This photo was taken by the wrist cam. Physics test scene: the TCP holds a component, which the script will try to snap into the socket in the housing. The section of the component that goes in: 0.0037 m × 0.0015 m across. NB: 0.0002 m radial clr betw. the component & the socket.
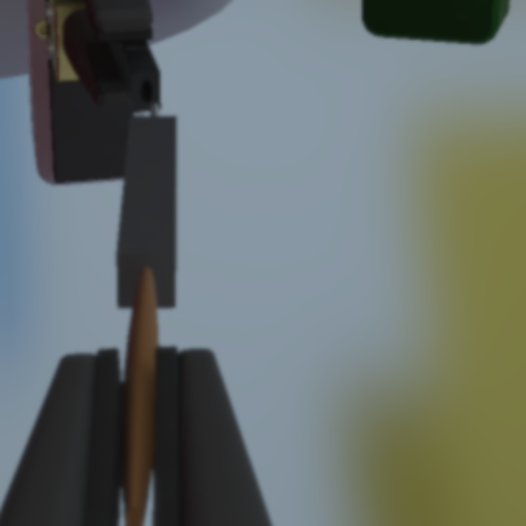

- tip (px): [155, 113]
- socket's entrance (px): [146, 91]
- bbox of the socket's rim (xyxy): [140, 79, 152, 103]
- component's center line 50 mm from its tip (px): [145, 293]
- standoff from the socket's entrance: 8.7 mm
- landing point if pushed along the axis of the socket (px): [146, 91]
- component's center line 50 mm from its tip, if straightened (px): [223, 292]

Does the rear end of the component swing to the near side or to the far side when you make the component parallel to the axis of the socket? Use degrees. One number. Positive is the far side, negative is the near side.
4

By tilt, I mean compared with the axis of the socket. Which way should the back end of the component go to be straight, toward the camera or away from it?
Away from the camera, by 4°.

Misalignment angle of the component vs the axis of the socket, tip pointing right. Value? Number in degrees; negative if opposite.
9

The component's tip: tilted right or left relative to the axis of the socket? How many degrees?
right, 9°
